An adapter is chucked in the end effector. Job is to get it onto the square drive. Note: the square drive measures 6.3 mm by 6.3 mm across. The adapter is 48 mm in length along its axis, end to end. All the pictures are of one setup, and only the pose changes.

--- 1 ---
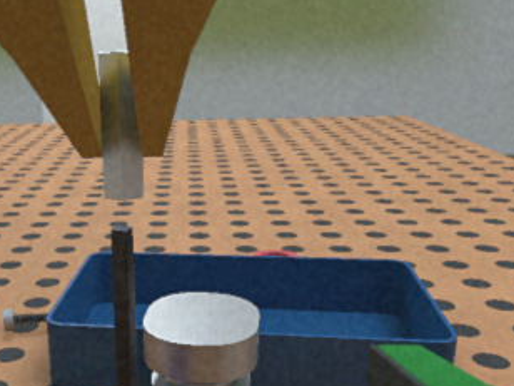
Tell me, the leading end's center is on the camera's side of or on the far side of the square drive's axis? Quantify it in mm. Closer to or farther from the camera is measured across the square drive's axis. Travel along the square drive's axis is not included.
Camera's side, 1.6 mm

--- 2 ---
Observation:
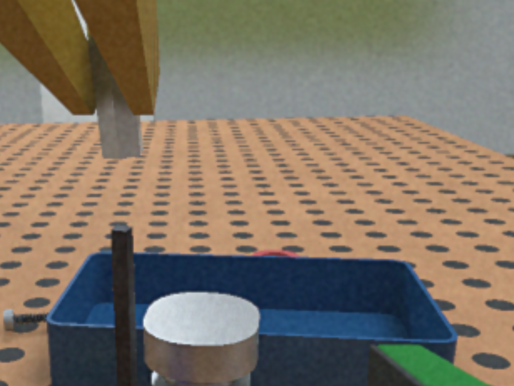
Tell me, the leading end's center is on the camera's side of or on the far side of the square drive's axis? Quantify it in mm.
Far side, 3.2 mm

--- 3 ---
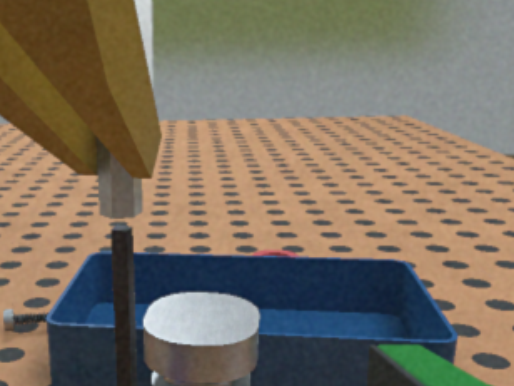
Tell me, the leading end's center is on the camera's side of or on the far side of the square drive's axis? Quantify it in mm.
0.0 mm

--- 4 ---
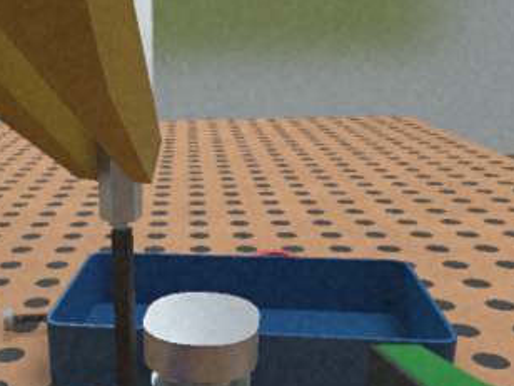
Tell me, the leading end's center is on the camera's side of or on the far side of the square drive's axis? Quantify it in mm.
Far side, 0.1 mm

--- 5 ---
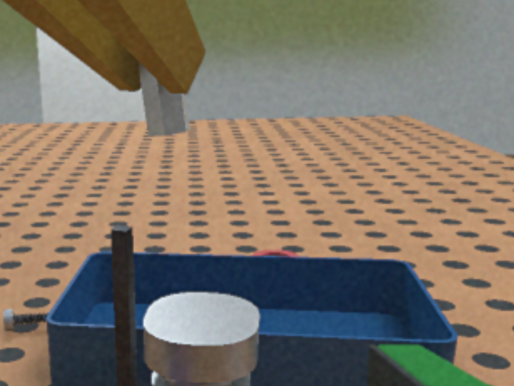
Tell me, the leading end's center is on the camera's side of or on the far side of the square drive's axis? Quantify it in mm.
Far side, 6.1 mm

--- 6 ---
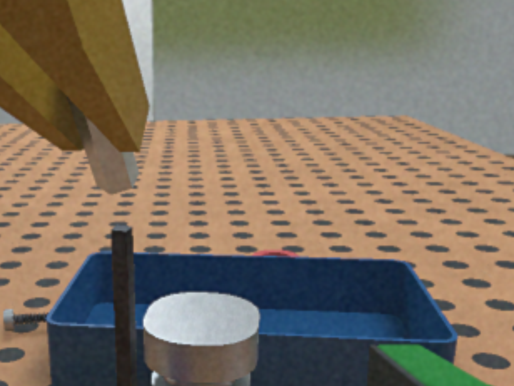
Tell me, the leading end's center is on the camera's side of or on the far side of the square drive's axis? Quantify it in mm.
Camera's side, 1.5 mm

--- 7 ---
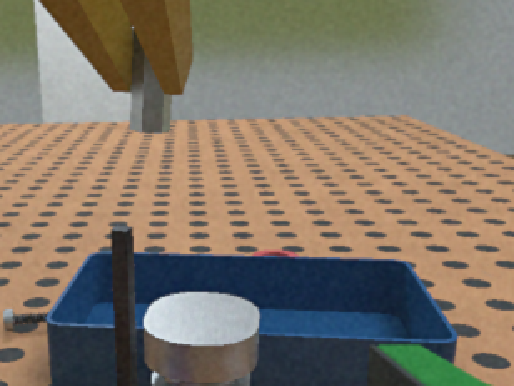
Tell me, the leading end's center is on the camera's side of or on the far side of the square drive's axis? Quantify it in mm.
Far side, 29.1 mm

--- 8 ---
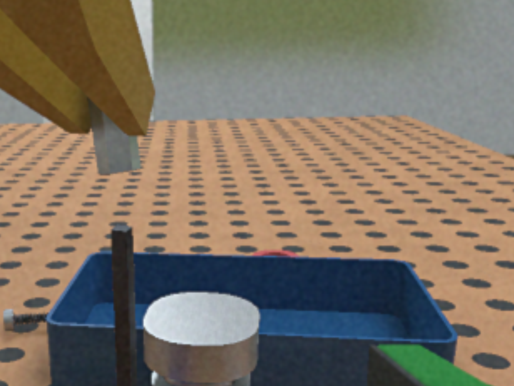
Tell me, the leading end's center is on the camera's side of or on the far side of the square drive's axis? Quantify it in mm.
Far side, 3.5 mm
